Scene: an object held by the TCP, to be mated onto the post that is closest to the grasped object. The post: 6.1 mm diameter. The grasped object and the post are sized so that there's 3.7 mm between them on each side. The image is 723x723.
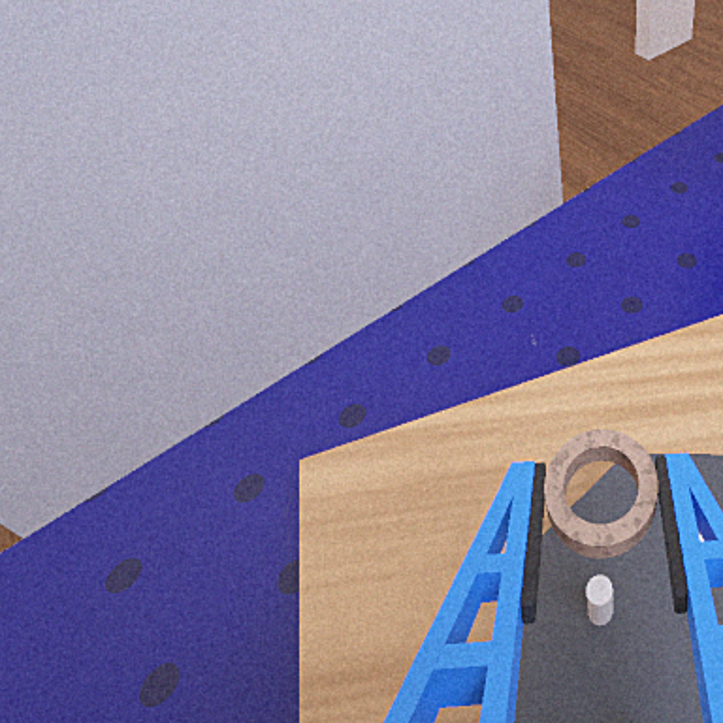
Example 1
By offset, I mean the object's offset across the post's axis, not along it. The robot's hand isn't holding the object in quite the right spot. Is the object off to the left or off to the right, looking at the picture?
It's off to the right.
